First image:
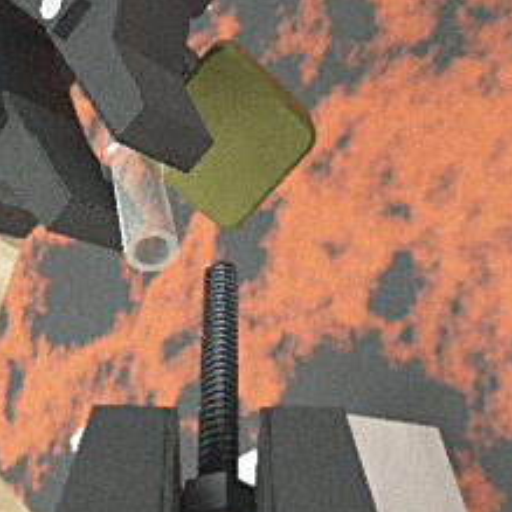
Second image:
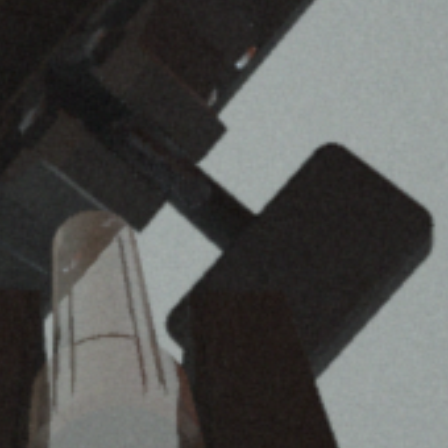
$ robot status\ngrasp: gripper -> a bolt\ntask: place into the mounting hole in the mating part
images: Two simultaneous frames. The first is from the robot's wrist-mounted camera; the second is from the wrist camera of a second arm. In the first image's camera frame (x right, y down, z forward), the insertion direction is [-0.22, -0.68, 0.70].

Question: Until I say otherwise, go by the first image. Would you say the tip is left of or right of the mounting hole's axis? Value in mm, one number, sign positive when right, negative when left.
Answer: 7.9
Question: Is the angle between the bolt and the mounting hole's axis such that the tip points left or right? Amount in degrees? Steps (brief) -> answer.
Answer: Tip at [220, 271]
30 mm back along its center line: [217, 496]
If it were straight, that would be at [285, 489]
The difference has a component of 66.9 px left
At about 11.41 px/mm, that's 66.9 / 11.41 = 5.9 mm
Its back end leans asin(5.9 / 30) = 11° that way, so its tip points right
=> 11° right
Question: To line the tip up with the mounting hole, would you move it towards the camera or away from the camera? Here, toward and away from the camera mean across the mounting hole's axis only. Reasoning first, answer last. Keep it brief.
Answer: The first image: tip at [220, 271], mounting hole at [152, 250]
The second image: tip at [193, 191], mounting hole at [94, 248]
Let g be the gap along the axis, d the offset away from the first image's camera, and s the offset to the right in the first image
s ≈ 7.9 mm
In the first image it looks 3.9 mm out along the axis: 0.63 g + 0.78 d - 0.05 s = 3.9
In the second image it looks 12.0 mm across the axis (right is positive): -0.56 d + 0.83 s = 12.0
Solving: g = 18.9 mm, d = -9.7 mm
=> Away
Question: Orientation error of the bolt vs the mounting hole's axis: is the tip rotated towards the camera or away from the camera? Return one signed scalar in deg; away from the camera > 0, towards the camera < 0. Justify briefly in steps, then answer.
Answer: If it were straight, the bolt would be seen about 42° from end-on
It's seen about 41° from end-on
Its back end leans 42 - 41 = 1° towards the camera, so its tip points away from the camera
=> 1
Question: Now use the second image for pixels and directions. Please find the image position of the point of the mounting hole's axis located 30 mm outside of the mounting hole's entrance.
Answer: [83, 138]
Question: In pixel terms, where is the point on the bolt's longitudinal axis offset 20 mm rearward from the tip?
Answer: [151, 154]
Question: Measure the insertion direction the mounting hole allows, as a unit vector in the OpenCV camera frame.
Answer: [0.09, 0.39, -0.92]
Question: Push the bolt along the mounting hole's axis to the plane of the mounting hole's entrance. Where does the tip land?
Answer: [224, 269]
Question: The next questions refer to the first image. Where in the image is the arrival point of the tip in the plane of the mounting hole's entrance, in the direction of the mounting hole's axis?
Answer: [194, 182]
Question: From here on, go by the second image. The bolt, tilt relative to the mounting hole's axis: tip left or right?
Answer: Right
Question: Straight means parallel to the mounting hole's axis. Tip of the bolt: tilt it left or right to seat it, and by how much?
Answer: Left by 10°
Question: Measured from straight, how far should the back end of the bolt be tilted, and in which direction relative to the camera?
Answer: 6°, toward the camera
